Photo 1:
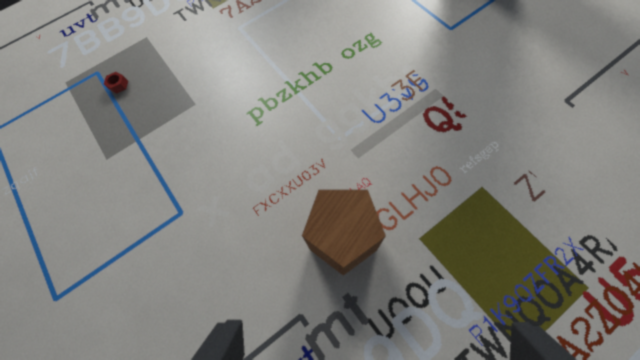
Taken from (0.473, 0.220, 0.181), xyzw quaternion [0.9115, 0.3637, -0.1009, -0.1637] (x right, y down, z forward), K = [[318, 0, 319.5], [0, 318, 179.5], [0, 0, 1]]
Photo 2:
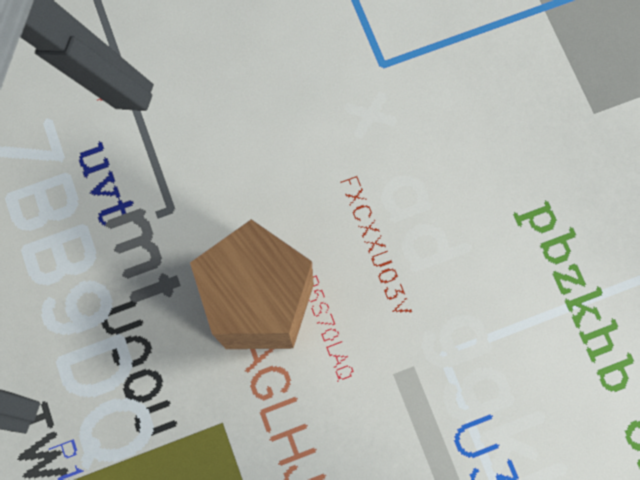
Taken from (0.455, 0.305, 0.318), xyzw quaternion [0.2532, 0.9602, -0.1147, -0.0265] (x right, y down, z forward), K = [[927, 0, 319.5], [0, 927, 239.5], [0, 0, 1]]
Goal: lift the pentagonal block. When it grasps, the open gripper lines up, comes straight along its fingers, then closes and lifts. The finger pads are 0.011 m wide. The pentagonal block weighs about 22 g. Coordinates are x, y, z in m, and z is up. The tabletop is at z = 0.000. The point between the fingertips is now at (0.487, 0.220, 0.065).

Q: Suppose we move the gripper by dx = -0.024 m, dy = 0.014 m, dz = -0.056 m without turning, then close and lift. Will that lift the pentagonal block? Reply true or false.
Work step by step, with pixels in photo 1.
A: Open fingertips: (265, 272) and (429, 272)
Their height above the table: 0.008 m
Way in: clear.
The fingers overlap it by 0.010 m from their tips.
They meet a corner or a slope.
That's too steep for friction to hold.
Answer: false
